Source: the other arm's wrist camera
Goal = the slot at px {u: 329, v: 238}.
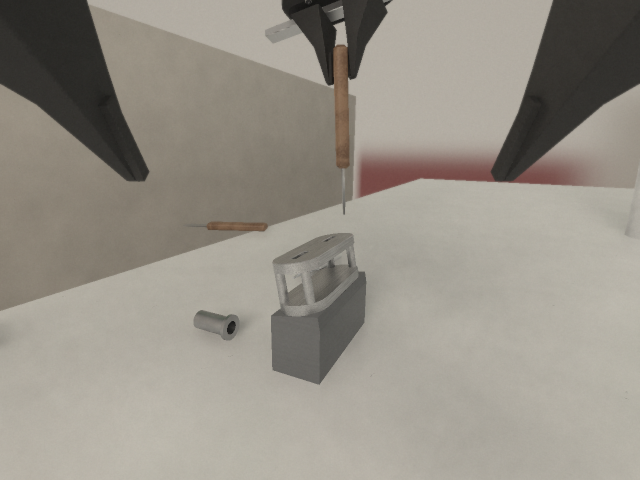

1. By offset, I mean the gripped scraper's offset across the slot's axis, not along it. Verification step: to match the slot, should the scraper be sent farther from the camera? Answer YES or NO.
NO
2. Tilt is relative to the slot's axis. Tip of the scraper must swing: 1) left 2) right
2
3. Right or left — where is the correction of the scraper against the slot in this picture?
Left
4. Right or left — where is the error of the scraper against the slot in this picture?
Right
